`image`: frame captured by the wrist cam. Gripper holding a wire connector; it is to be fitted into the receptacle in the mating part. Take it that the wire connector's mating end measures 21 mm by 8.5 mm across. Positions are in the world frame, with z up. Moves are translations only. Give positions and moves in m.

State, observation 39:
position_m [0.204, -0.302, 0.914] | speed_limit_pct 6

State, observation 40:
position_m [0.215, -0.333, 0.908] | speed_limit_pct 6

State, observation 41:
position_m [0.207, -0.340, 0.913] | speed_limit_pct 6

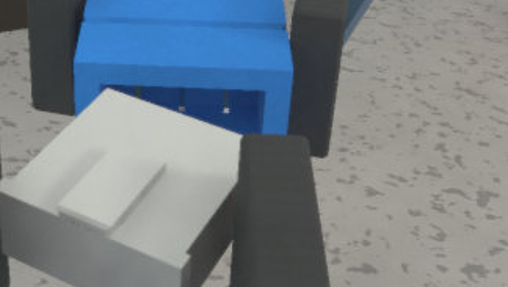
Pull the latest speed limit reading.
6%
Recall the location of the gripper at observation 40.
[0.215, -0.333, 0.908]
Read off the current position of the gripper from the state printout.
[0.207, -0.340, 0.913]
